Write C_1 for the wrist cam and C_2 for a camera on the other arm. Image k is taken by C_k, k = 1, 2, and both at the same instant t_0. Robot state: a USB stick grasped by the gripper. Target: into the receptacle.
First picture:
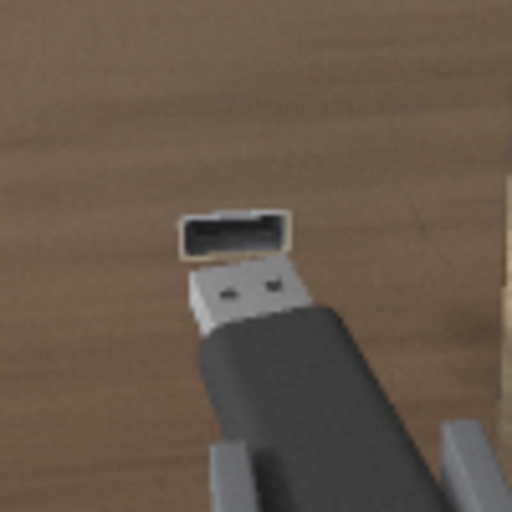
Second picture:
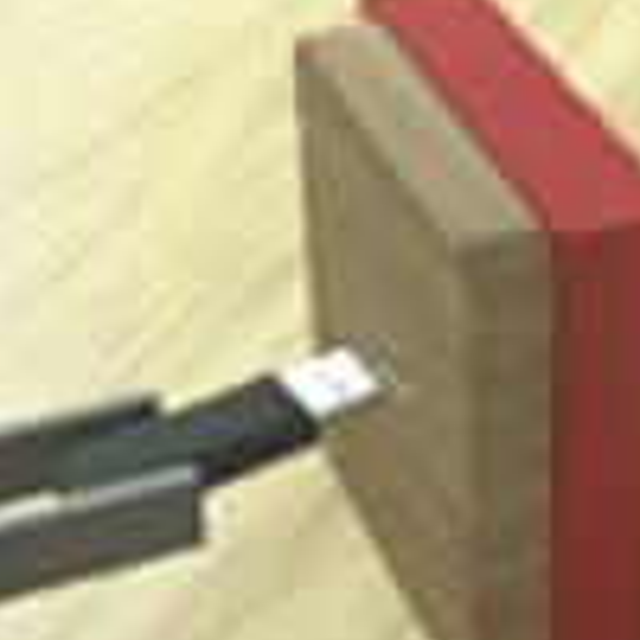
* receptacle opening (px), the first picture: [235, 235]
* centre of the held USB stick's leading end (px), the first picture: [238, 277]
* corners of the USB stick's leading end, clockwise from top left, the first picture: [188, 270], [286, 252], [287, 284], [189, 303]
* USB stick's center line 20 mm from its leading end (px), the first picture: [293, 392]
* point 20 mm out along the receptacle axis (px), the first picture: [255, 337]
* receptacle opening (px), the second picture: [389, 359]
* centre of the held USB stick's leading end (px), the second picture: [363, 380]
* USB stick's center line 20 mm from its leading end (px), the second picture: [250, 426]
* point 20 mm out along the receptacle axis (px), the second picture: [268, 389]
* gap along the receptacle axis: 4 mm
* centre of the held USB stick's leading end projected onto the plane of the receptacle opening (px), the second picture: [389, 373]
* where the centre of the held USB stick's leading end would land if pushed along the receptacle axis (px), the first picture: [234, 256]
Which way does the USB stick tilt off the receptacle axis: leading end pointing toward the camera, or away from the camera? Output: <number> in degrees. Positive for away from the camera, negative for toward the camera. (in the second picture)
6.5
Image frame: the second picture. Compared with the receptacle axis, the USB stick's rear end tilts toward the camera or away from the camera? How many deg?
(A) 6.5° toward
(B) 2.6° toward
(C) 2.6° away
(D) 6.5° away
A
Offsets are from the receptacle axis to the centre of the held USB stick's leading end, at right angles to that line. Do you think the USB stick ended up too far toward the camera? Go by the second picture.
No
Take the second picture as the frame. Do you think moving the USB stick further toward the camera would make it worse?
No
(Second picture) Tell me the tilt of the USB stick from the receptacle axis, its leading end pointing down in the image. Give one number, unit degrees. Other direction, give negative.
-8.1
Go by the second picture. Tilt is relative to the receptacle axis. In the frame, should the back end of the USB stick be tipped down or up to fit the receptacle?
up
